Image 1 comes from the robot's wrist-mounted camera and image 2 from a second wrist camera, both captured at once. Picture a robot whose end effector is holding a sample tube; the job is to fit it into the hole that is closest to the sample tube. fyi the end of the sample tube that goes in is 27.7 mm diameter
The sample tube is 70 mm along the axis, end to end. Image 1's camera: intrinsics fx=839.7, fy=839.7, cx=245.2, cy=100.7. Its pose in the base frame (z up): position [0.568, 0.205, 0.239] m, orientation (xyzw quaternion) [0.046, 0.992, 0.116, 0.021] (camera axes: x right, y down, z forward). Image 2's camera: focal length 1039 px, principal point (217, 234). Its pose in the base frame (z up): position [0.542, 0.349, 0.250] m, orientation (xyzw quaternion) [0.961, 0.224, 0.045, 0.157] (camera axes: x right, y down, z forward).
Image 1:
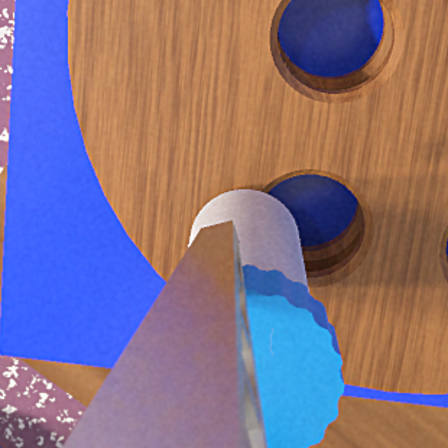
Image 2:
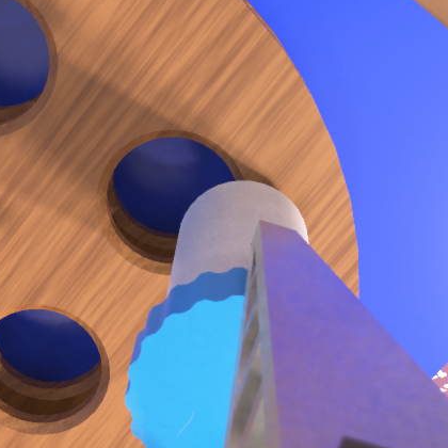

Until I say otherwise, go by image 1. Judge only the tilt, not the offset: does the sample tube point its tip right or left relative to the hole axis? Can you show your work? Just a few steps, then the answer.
Tip at (244, 240)
20 mm back along its center line: (244, 270)
If it were straight, that would be at (241, 274)
The difference has a component of 2.8 px right
At about 4.31 px/mm, that's 2.8 / 4.31 = 0.6 mm
Its back end leans asin(0.6 / 20) = 2° that way, so its tip points left
Answer: Left

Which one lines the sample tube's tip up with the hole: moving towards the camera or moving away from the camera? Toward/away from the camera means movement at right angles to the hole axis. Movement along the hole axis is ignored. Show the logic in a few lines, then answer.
Image 1: tip at (244, 240), hole at (310, 229)
Image 2: tip at (243, 240), hole at (172, 204)
Let g be the gap along the axis, d the offset away from image 1's camera, and s the offset to the right in image 1
s ≈ -16.8 mm
In image 1 it looks 0.9 mm out along the axis: 0.38 g + 0.92 d + 0.09 s = 0.9
In image 2 it looks 6.6 mm out along the axis: 0.29 g - 0.86 d - 0.41 s = 6.6
Solving: g = 3.0 mm, d = 1.4 mm
Answer: Towards

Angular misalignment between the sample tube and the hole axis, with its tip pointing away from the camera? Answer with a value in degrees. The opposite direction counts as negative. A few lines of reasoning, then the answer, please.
If it were straight, the sample tube would be seen about 23° from end-on
It's seen about 20° from end-on
Its back end leans 23 - 20 = 3° towards the camera, so its tip points away from the camera
Answer: 3
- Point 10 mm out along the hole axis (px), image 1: (311, 245)
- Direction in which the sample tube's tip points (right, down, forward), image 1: [0.00, -0.19, 0.98]
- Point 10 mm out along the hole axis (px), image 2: (171, 218)
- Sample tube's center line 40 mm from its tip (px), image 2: (241, 318)
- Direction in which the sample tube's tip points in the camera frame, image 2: [0.03, -0.34, 0.94]
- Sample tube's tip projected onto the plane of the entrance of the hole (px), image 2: (242, 236)
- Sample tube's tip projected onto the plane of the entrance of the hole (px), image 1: (245, 235)
